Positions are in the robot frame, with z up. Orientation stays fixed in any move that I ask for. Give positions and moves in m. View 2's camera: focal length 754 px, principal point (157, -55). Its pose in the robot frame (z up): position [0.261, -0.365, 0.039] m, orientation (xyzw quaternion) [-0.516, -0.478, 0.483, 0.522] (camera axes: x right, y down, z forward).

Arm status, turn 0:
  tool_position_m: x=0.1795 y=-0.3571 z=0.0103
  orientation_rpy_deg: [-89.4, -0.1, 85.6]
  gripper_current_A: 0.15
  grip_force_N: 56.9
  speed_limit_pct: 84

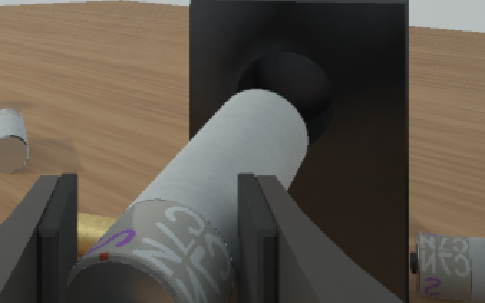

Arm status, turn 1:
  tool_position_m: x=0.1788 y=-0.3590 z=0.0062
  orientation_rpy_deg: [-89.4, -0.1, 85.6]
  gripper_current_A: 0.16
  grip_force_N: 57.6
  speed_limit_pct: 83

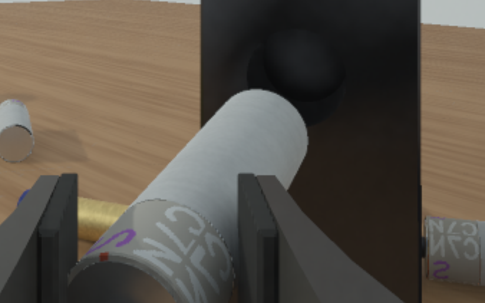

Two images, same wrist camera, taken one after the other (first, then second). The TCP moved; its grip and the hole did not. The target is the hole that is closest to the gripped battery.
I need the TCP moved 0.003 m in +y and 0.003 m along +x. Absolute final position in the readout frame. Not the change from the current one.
x=0.1818 y=-0.3560 z=0.0062

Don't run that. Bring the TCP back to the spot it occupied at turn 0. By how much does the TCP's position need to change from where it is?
x=0.0007 y=0.0019 z=0.0041
